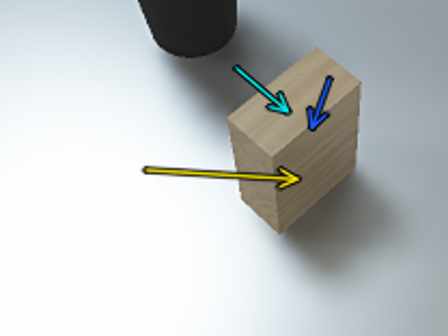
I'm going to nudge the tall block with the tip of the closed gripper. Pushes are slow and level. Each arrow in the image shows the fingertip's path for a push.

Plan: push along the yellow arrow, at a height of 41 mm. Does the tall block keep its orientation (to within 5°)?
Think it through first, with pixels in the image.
The push goes from (145, 170) to (297, 179).
In the image, it goes mostly right.
The center of mass is at (297, 144). Projected to the push's height, it's at (296, 134).
The push's line passes below the center of mass.
Pushing right, below the center of mass, turns it counterclockwise.
Answer: No.
